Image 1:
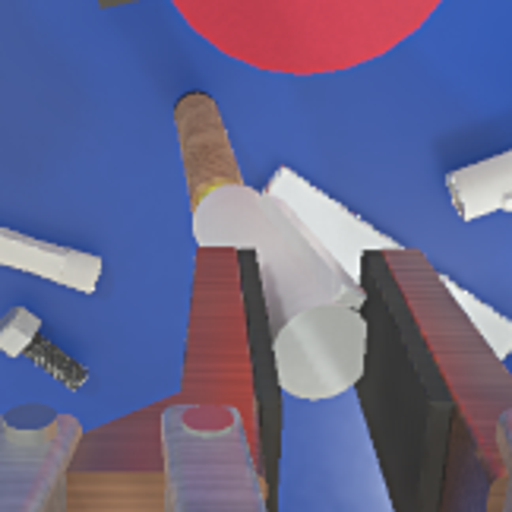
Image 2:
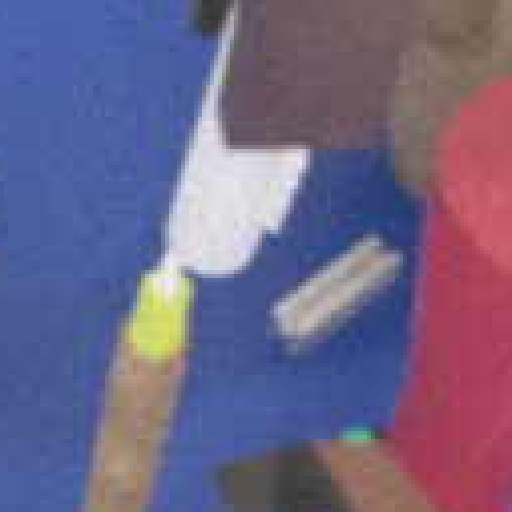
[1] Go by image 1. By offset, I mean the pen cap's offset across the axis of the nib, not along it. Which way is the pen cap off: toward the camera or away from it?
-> Toward the camera, 5 mm.
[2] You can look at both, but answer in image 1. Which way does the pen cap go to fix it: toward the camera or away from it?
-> Away from the camera, 5 mm.
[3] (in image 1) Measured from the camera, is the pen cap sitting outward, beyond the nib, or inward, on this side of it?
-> Inward
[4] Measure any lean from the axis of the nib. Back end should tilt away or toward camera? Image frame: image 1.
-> toward
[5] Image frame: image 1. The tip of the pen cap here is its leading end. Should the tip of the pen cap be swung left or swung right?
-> It should be swung right.
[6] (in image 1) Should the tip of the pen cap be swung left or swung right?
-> It should be swung right.
